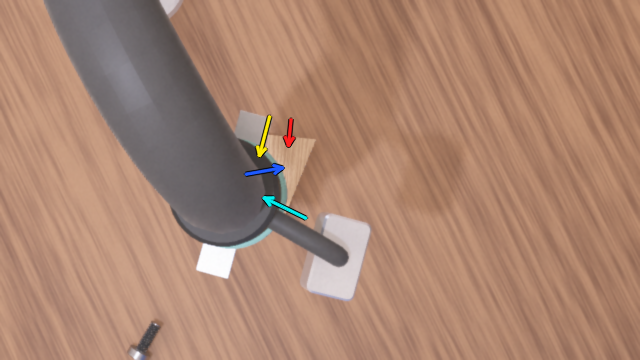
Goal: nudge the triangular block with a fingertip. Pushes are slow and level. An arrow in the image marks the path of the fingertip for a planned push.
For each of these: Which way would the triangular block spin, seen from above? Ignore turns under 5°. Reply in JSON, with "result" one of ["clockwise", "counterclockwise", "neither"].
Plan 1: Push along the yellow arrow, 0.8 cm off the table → {"result": "counterclockwise"}
